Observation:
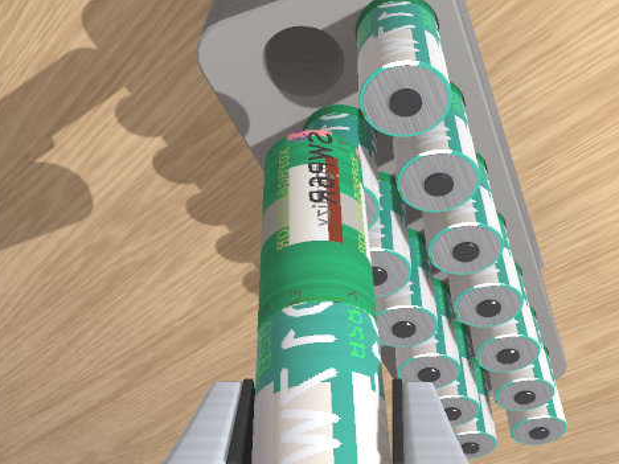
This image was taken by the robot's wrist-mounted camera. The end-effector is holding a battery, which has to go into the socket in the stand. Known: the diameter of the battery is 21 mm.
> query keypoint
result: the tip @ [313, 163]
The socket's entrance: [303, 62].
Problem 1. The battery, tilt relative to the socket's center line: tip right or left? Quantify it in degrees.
left, 4°

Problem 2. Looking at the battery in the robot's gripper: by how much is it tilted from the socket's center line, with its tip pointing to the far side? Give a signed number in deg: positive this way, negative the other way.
-5

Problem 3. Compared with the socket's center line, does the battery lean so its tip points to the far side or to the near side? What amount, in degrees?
near side, 5°

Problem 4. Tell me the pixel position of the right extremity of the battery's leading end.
[360, 165]

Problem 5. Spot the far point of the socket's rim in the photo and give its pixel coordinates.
[301, 96]

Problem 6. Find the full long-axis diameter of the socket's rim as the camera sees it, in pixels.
83 px

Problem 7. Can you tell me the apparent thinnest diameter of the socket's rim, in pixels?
70 px

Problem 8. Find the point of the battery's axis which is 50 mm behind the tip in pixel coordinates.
[319, 379]

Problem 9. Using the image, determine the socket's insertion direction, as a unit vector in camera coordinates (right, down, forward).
[-0.05, -0.63, 0.78]

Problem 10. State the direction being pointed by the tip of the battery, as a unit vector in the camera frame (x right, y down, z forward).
[-0.10, -0.70, 0.71]

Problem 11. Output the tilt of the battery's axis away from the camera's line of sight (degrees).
46°

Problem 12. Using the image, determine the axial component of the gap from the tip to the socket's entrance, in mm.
42 mm

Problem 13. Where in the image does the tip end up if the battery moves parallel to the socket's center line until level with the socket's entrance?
[319, 62]
